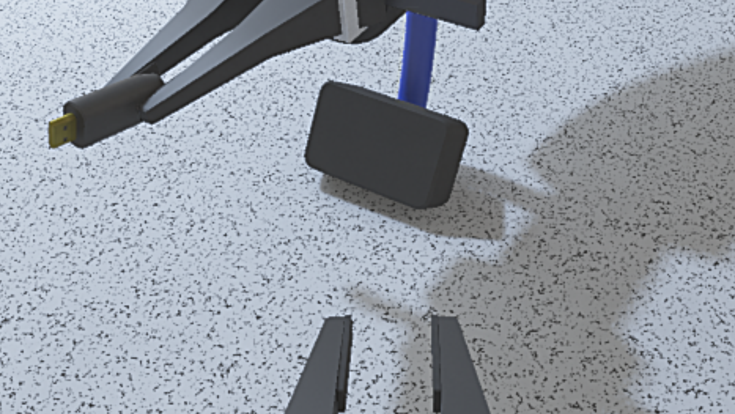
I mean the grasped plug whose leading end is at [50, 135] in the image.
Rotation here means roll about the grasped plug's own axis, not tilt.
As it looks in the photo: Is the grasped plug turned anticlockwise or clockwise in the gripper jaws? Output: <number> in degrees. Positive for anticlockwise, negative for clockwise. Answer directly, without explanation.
-15
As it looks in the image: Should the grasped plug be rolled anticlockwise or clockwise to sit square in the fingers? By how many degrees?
15 degrees anticlockwise
